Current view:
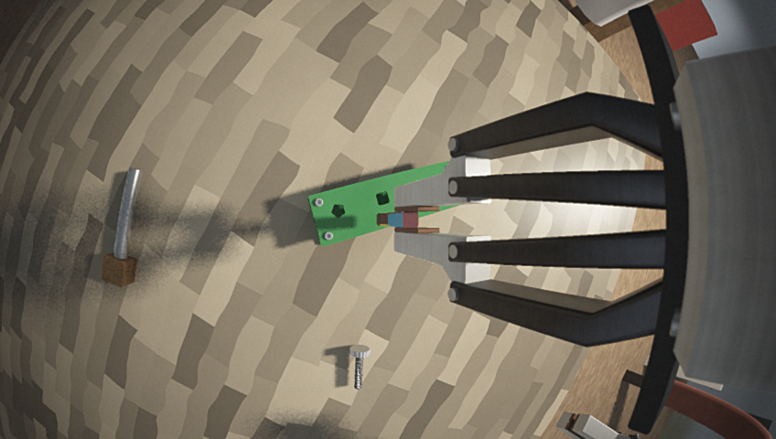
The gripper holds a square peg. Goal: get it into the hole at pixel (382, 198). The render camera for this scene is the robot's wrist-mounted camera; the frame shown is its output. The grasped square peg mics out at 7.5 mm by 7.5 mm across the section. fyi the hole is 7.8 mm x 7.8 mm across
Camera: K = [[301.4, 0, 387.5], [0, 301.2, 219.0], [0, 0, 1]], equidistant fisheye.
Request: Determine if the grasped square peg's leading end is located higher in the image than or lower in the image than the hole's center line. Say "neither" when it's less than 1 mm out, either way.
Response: lower
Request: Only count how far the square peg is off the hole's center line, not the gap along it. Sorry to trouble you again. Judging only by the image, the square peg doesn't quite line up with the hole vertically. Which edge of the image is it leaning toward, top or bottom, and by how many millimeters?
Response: Bottom, 13.4 mm
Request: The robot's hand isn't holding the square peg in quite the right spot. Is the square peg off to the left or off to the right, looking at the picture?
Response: It's off to the left.
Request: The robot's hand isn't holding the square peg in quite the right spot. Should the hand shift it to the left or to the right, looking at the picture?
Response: It should shift it to the right.
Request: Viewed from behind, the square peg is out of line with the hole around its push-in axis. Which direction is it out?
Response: Clockwise
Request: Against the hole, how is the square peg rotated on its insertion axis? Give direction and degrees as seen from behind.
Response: Clockwise 16°
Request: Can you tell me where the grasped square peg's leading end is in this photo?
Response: (382, 219)
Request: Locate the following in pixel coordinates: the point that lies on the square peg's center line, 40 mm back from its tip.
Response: (404, 219)
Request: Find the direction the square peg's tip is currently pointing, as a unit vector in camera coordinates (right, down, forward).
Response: [-0.28, 0.00, 0.96]
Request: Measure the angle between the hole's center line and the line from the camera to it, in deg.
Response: 16 degrees
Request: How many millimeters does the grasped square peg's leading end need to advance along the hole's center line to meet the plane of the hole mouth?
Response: 11.2 mm
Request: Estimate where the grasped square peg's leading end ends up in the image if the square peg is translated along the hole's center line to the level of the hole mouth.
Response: (378, 219)
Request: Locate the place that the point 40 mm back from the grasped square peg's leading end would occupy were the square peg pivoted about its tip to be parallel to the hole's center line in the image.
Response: (404, 219)
